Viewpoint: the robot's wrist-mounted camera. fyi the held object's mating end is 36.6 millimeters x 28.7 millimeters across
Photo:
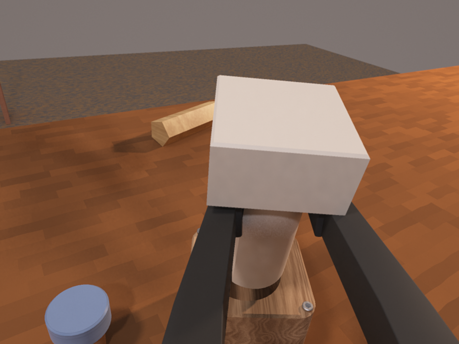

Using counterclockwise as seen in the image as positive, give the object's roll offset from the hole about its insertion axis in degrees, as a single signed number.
-2
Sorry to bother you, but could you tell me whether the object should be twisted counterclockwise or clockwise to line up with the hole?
Counterclockwise
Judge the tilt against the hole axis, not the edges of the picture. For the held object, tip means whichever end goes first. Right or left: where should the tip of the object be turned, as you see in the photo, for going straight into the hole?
right
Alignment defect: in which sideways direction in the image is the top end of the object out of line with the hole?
Right
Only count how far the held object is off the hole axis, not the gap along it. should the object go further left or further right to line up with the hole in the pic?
further left
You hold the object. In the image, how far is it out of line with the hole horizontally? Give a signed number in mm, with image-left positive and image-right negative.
-2.6 mm
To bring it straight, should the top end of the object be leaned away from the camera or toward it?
Lean it 8 degrees away from the camera.
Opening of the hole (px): (244, 270)
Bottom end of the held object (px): (251, 258)
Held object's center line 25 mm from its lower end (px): (257, 228)
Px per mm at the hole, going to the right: 1.8
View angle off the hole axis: 43 deg
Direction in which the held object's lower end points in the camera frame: [-0.09, 0.76, 0.64]
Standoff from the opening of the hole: 9.9 mm
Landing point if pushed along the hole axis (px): (249, 271)
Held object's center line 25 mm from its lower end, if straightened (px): (256, 223)
